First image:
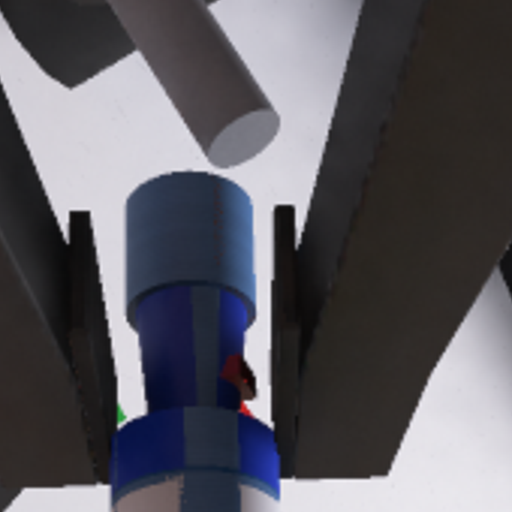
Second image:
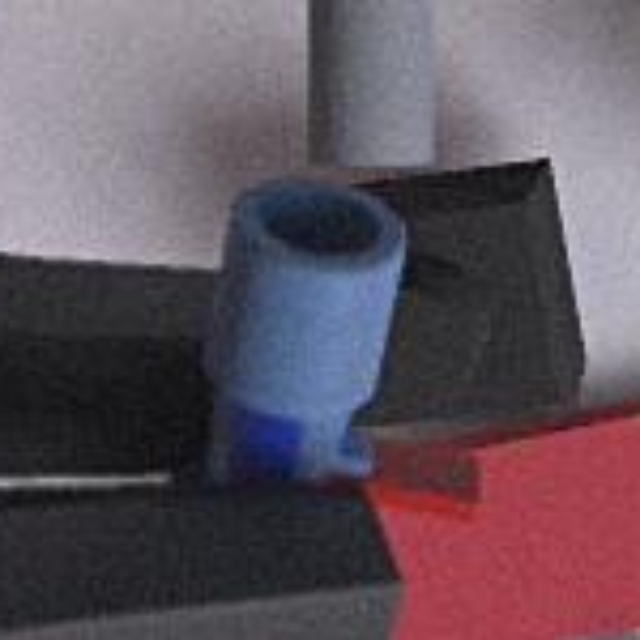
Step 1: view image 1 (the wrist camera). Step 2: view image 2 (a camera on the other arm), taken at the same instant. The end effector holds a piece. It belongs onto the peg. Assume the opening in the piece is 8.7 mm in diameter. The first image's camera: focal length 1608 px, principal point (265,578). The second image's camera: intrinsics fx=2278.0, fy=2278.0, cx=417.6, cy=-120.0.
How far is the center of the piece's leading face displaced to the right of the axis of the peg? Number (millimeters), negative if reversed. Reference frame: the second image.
-3.4
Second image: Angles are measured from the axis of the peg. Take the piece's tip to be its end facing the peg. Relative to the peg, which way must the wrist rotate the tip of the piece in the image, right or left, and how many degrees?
Left, 10 degrees
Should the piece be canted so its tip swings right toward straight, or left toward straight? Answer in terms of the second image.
Left
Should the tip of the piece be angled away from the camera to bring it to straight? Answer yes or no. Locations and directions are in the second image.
yes
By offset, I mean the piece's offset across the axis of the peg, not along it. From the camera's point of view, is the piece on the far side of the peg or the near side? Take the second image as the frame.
The far side
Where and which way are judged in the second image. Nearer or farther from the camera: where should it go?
nearer
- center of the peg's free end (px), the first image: (244,139)
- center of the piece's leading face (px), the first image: (188,206)
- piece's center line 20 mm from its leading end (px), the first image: (193,392)
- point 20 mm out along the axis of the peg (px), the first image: (346,299)
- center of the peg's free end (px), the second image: (370,162)
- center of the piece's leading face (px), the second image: (319,221)
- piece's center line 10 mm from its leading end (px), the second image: (294,343)
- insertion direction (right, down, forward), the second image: [0.00, -1.00, 0.05]
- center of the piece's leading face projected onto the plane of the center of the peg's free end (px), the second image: (319,154)
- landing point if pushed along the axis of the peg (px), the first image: (166,170)
